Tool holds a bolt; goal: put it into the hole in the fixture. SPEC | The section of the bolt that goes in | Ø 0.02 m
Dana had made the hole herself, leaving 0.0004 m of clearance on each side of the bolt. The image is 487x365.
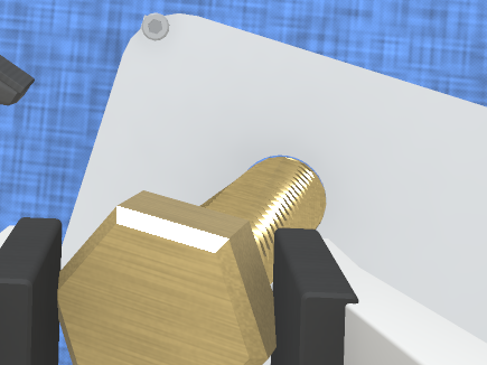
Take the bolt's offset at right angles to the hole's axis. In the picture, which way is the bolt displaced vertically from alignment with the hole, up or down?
Up
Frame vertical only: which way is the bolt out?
Toward the top
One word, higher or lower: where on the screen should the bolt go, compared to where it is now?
lower
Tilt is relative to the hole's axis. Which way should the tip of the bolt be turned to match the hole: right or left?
Left
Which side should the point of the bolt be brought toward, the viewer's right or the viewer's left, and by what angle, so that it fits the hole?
The viewer's left, 17°
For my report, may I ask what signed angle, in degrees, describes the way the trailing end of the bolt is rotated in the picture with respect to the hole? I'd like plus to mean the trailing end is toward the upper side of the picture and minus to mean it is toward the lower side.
-5°
